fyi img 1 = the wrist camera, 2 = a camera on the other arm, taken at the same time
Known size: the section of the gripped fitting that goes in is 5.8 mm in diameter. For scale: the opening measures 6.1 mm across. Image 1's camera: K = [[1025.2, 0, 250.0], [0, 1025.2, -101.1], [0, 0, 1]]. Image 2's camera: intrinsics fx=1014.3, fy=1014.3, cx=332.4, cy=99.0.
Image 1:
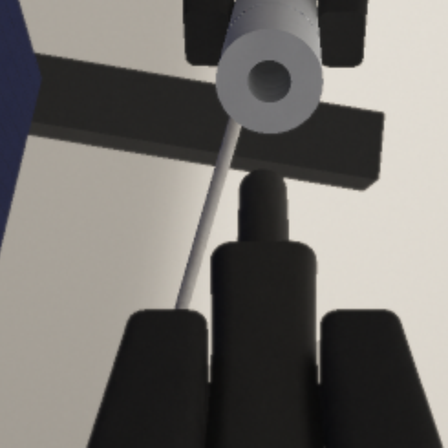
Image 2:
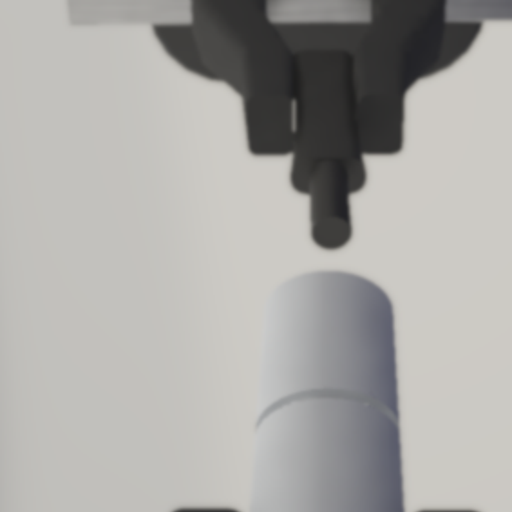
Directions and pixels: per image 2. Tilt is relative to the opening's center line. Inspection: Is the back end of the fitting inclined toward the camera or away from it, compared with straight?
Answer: The back end is inclined 11° away from the camera.
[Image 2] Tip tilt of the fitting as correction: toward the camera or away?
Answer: As correction, the tip should be tilted 11° away from the camera.
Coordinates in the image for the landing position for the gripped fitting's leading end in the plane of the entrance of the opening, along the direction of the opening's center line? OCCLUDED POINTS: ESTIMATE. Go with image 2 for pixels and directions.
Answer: [330, 354]
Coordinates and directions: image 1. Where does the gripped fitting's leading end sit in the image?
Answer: [262, 189]
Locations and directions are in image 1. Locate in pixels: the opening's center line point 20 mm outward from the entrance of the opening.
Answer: [265, 130]
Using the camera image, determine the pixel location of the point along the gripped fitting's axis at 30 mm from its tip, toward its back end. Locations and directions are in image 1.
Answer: [264, 372]
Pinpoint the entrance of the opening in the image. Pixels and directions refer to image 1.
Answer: [269, 81]
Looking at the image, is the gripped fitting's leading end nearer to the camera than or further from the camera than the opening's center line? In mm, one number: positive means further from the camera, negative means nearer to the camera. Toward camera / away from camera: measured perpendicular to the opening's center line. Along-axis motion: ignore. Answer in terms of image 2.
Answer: 7.3
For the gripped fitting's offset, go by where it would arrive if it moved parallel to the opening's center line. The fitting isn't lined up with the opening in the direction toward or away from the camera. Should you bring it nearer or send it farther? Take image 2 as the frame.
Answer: Nearer
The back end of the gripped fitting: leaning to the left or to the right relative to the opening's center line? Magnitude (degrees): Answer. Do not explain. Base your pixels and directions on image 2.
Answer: left, 2°
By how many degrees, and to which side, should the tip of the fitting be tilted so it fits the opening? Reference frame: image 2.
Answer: 2° to the left
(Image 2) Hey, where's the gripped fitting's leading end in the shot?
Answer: [331, 233]
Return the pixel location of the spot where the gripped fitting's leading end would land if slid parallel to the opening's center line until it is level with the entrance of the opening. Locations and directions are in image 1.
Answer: [267, 132]
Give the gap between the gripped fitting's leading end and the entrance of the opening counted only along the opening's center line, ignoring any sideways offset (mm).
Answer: 20.0 mm
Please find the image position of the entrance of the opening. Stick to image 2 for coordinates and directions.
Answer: [328, 314]
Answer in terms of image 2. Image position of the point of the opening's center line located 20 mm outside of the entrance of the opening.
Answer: [329, 194]
